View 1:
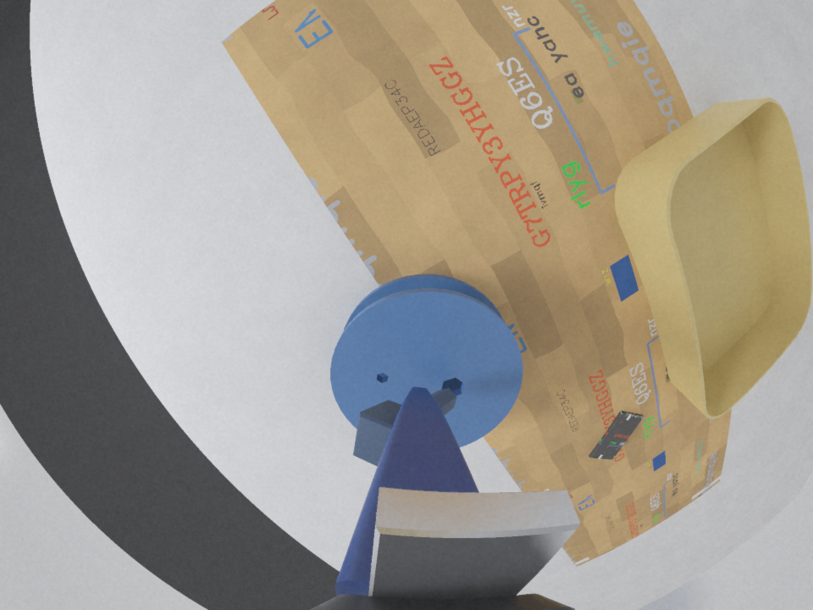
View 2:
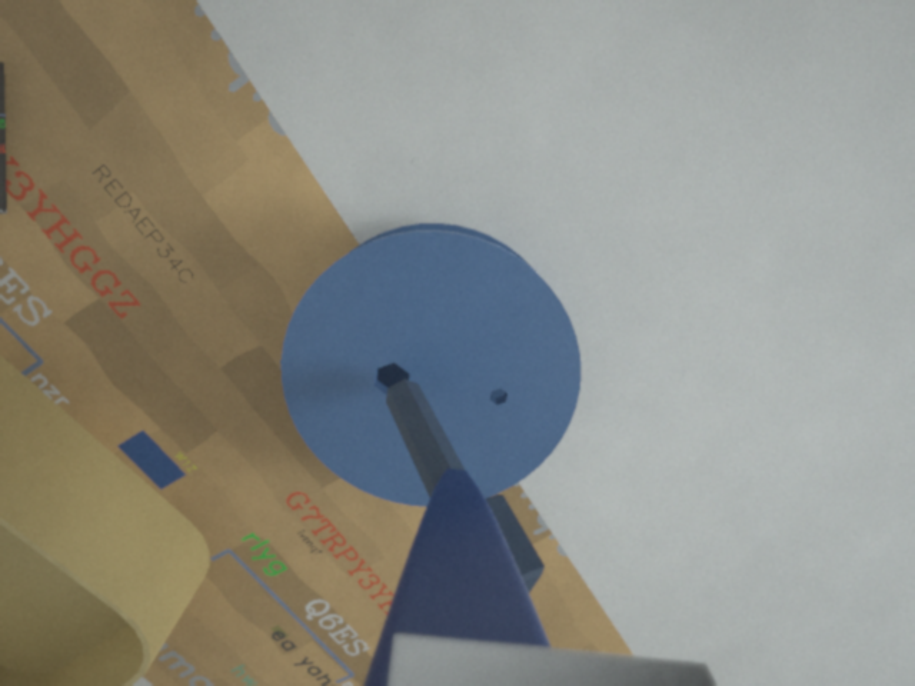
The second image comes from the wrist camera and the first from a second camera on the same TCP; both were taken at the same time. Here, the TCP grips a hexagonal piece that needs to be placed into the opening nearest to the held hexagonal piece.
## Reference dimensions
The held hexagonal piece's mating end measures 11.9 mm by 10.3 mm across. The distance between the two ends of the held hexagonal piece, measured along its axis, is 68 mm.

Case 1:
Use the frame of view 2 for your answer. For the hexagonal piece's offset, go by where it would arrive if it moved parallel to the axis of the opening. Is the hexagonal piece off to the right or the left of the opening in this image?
The right
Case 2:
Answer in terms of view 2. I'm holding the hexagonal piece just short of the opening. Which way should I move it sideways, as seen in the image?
Left.
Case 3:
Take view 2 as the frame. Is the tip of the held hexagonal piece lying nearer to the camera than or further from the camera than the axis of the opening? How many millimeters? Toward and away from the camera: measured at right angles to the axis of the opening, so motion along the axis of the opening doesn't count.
nearer, 1 mm
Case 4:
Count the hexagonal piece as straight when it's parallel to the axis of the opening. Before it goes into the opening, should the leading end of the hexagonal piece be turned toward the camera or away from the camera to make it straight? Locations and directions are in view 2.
away
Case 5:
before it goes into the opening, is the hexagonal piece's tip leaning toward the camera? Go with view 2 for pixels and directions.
yes
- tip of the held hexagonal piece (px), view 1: x=446, y=399
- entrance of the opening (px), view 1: x=452, y=387
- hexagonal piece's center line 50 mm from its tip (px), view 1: x=401, y=428
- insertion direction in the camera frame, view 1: [0.00, -0.35, 0.94]
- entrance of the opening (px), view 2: x=391, y=380
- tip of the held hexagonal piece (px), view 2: x=402, y=392
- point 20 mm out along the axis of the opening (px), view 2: x=384, y=407
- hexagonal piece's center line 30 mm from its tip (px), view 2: x=438, y=466
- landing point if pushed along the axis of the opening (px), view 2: x=404, y=380
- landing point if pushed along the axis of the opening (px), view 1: x=444, y=387
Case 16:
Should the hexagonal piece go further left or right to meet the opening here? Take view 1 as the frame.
right
